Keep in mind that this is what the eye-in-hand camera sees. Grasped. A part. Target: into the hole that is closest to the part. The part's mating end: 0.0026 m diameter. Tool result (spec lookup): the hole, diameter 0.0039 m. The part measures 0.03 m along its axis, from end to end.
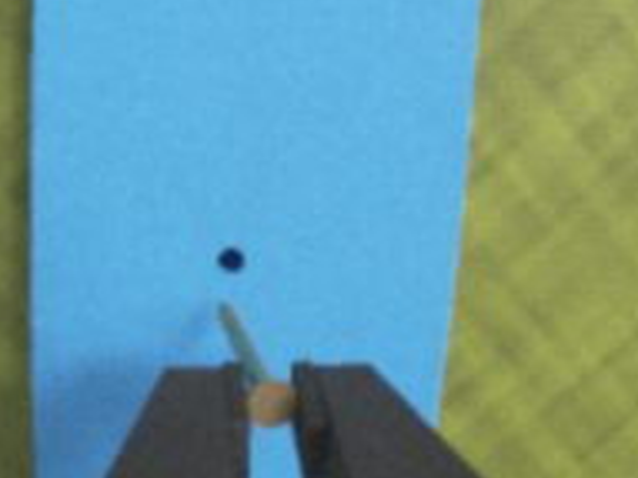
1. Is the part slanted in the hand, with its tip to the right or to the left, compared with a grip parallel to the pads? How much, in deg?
left, 8 degrees
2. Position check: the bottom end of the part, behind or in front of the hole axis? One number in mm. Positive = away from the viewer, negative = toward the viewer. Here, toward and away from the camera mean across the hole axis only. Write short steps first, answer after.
Tip at [220, 302], hole at [231, 261]
Gap along the axis ≈ 3.9 mm
Pushed straight in, it lands at [219, 291]
Its miss has a component of 28.9 px away from the viewer
Scale that way ≈ 6.92 px/mm
Offset = 28.9 / 6.92 = 4.2 mm
Answer: +4.2
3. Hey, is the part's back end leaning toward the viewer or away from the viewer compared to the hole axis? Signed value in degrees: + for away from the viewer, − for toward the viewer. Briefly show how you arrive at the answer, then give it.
Tip at [220, 302]
30 mm back along its center line: [272, 404]
If it were straight, that would be at [231, 402]
The difference has a component of 7.6 px away from the viewer
At about 8.33 px/mm, that's 7.6 / 8.33 = 0.9 mm
Its back end leans asin(0.9 / 30) = 2° that way, so its tip points toward the viewer
Answer: +2
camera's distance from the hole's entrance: 14.0 cm
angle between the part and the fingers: 8 degrees
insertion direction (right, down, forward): [0.00, -0.18, 0.98]
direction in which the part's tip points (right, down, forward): [-0.15, -0.19, 0.97]
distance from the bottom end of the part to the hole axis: 4.7 mm
